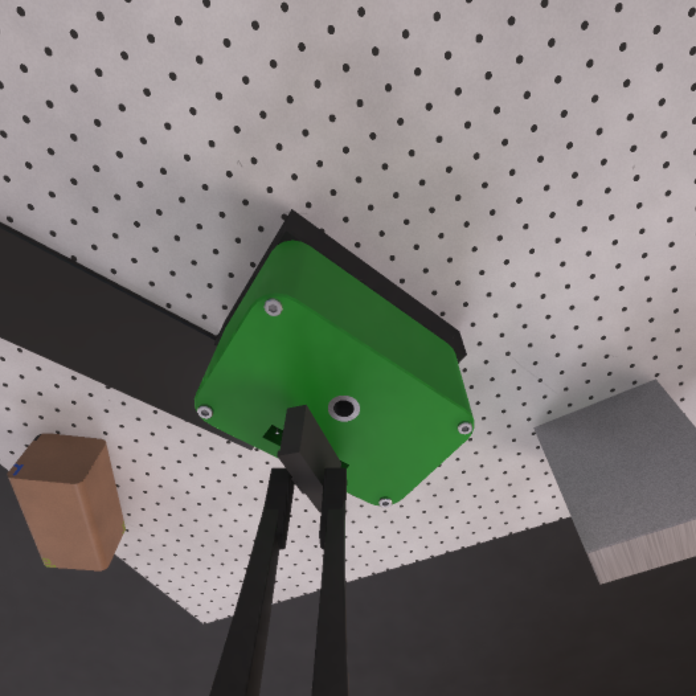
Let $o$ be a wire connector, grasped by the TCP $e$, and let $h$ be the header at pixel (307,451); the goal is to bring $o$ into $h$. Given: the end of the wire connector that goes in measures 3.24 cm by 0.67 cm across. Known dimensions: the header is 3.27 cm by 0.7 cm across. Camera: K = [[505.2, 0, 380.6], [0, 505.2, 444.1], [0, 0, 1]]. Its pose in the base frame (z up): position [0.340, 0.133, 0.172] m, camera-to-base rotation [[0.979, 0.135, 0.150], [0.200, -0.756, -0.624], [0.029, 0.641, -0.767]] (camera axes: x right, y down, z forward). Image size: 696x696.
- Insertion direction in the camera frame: [-0.03, -0.64, 0.77]
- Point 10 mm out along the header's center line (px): (304, 470)
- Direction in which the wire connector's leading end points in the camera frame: [0.01, -0.78, 0.62]
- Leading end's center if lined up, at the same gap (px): (306, 459)
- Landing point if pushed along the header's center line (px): (316, 428)
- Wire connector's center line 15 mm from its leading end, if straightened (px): (312, 465)
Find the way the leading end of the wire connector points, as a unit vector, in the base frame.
[0.00, 0.21, -0.98]
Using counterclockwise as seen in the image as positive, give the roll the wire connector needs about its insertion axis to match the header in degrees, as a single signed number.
36
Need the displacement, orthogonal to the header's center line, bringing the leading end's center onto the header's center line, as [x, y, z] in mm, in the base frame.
[-2.2, -11.0, 0.0]
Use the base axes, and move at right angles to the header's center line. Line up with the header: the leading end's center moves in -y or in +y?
-y
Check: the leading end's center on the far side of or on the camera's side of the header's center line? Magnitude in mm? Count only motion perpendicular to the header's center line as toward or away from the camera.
11 mm to the camera's side
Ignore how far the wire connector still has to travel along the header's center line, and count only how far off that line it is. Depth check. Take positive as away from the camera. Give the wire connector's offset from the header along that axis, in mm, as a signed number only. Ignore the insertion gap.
-11
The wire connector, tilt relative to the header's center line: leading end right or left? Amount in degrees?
0 degrees
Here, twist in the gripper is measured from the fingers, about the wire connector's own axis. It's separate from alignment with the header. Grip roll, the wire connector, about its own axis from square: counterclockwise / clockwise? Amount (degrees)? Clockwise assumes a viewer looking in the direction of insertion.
18 degrees counterclockwise
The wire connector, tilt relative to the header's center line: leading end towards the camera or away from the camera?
Towards
